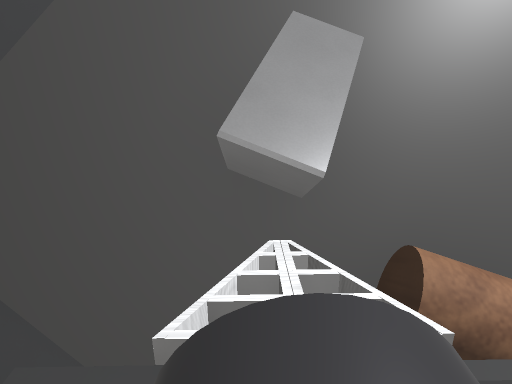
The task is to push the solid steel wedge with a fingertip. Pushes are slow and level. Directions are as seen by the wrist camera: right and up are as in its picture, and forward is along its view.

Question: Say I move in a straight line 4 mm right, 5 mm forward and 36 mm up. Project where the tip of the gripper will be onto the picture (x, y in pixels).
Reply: [289, 150]

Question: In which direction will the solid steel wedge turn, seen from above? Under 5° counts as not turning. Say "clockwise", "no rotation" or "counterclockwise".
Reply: no rotation
